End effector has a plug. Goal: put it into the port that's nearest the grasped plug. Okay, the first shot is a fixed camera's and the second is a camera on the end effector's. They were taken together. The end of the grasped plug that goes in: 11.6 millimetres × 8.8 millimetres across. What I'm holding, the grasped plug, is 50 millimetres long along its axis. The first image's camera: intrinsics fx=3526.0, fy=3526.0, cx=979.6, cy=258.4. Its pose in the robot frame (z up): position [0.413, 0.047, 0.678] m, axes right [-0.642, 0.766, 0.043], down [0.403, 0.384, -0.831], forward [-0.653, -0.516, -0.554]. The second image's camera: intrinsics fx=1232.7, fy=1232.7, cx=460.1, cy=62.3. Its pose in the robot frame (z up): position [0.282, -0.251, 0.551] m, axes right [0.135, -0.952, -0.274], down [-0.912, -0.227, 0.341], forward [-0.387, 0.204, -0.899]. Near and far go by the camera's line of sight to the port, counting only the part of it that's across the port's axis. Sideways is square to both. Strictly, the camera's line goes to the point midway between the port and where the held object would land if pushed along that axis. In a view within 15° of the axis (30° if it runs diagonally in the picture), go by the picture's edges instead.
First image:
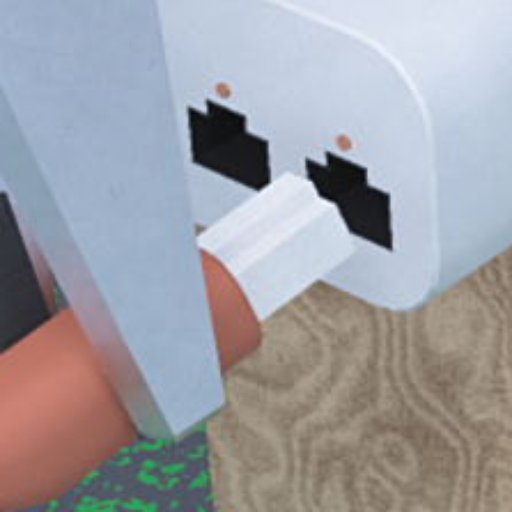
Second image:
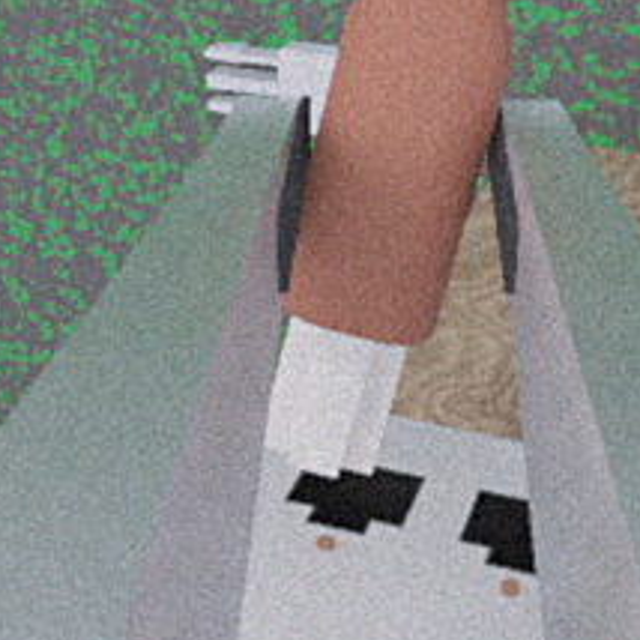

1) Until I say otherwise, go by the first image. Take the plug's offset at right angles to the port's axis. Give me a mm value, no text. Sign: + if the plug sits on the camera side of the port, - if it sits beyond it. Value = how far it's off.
4.5
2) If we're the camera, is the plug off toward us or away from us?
toward us
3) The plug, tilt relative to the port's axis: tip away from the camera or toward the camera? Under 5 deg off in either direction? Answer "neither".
Toward
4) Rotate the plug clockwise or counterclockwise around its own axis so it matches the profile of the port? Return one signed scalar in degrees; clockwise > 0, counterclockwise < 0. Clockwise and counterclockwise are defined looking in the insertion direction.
14
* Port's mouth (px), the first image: [349, 204]
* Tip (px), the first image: [319, 214]
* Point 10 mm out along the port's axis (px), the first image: [289, 241]
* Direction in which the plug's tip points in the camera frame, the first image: [0.69, -0.57, 0.46]
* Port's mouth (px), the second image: [356, 489]
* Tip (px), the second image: [317, 445]
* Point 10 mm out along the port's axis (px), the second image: [356, 410]
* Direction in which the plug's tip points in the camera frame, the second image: [-0.27, 0.95, 0.17]
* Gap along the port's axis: 7.7 mm
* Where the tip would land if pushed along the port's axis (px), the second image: [318, 506]
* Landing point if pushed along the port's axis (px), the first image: [365, 185]
